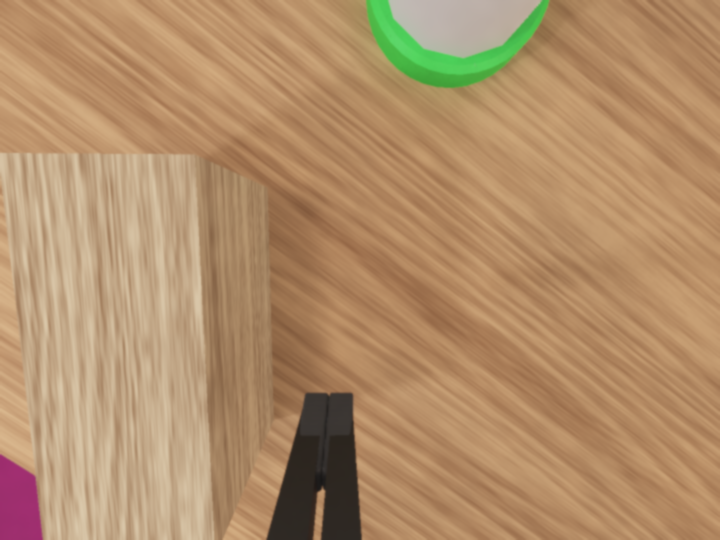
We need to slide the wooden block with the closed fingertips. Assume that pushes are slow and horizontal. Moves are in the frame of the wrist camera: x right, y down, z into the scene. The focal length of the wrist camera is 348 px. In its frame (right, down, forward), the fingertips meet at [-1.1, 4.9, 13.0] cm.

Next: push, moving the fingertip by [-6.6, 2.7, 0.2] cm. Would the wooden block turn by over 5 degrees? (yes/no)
yes
